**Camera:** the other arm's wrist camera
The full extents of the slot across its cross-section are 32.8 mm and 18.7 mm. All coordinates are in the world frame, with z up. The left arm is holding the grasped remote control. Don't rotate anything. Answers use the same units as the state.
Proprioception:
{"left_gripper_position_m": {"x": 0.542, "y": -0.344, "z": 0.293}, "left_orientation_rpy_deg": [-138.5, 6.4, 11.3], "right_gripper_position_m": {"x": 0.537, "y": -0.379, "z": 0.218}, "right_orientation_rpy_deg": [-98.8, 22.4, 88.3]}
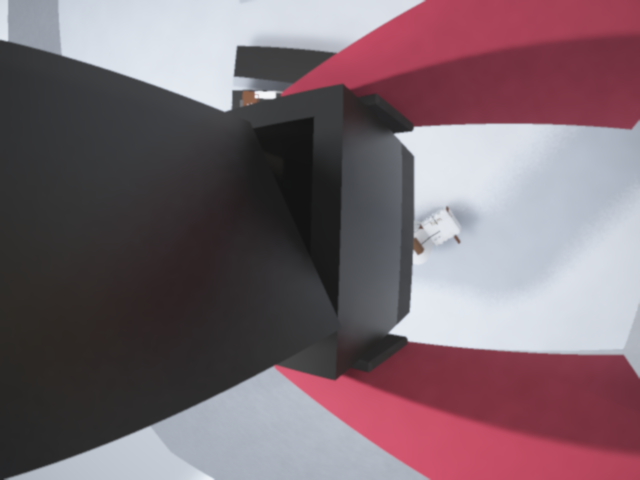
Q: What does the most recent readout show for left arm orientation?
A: [-138.5, 6.4, 11.3]

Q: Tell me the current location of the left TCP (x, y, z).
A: {"x": 0.542, "y": -0.344, "z": 0.293}

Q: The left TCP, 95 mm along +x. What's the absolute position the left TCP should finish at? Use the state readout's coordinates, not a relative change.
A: {"x": 0.637, "y": -0.344, "z": 0.293}
